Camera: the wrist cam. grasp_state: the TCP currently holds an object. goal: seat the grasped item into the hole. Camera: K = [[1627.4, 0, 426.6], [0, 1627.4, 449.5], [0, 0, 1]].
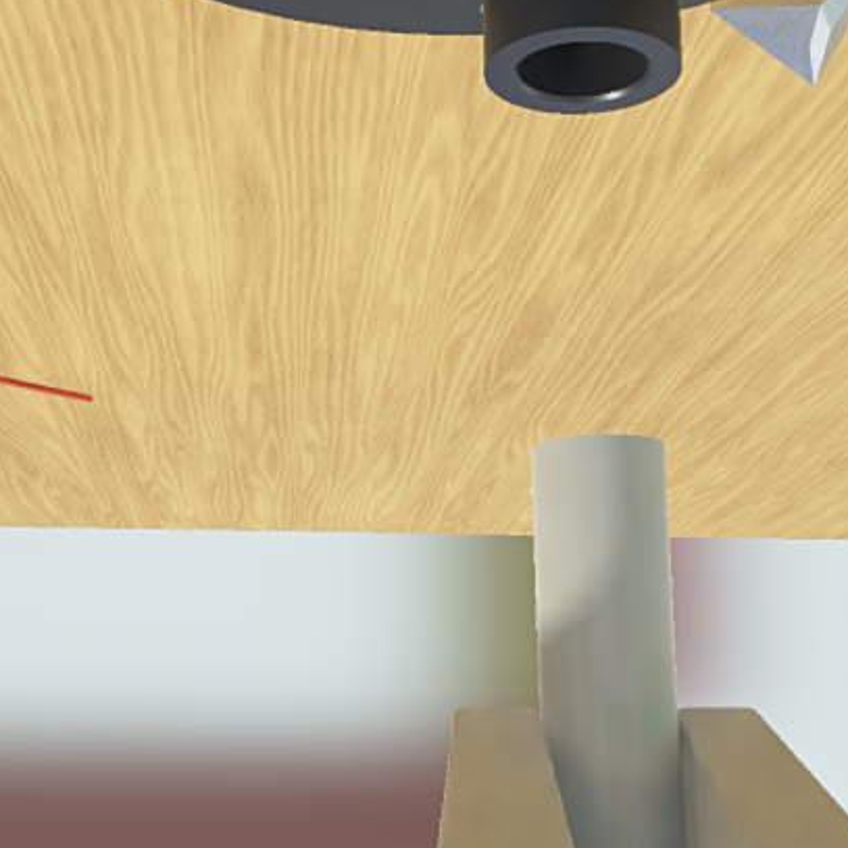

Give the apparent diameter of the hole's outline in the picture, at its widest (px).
132 px
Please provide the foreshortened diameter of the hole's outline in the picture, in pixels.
57 px
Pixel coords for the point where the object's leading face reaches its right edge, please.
(665, 445)
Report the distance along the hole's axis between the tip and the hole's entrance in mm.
31.0 mm
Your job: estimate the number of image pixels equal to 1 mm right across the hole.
12.5
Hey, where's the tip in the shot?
(598, 447)
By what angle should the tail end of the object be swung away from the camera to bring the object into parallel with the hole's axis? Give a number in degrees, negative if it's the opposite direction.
-2
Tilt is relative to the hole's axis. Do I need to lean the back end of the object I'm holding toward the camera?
Yes.
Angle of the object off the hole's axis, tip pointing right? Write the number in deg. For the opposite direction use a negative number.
-1
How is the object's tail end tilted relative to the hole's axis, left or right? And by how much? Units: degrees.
right, 1 degree
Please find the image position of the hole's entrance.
(582, 73)
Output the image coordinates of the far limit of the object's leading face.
(598, 459)
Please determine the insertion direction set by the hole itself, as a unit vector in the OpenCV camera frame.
[0.00, -0.98, 0.22]
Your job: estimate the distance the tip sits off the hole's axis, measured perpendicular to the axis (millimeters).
0.9 mm
